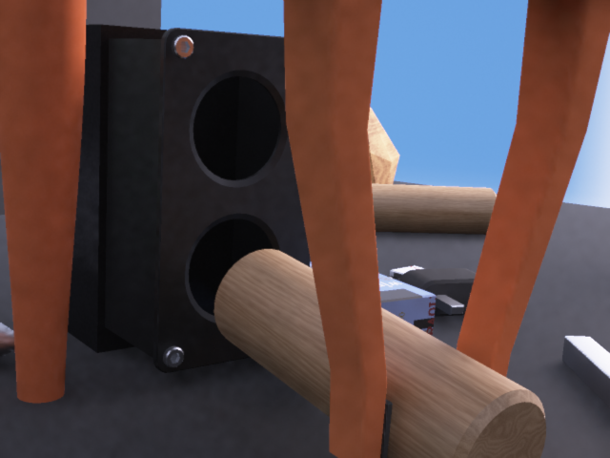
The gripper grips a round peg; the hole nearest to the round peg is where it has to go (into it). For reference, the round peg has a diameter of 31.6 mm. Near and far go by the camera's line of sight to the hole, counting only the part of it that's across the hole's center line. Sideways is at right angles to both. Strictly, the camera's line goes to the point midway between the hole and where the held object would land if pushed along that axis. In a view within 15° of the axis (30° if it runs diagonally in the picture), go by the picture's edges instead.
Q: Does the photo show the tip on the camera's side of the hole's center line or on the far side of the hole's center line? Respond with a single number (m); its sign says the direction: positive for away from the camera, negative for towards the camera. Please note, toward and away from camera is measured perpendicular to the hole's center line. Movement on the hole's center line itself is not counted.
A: -0.002

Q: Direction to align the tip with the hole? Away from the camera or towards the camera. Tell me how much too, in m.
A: 0.002 m away

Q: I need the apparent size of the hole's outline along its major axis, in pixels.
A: 101

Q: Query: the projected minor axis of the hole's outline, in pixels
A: 82

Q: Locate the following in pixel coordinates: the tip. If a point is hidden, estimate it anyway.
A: (255, 295)

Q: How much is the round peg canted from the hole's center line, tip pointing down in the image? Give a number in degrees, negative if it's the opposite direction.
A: -6

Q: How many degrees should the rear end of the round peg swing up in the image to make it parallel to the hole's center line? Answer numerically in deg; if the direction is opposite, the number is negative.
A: 6

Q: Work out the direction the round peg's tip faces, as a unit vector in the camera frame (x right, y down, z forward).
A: [-0.59, -0.30, 0.75]

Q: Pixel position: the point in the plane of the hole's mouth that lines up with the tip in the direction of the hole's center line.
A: (223, 281)

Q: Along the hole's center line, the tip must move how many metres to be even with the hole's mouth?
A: 0.018 m

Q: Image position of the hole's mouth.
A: (234, 269)

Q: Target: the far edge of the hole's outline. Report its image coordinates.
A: (271, 285)

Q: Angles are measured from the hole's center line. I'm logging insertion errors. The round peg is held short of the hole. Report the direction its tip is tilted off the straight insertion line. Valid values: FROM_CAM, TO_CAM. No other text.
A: TO_CAM
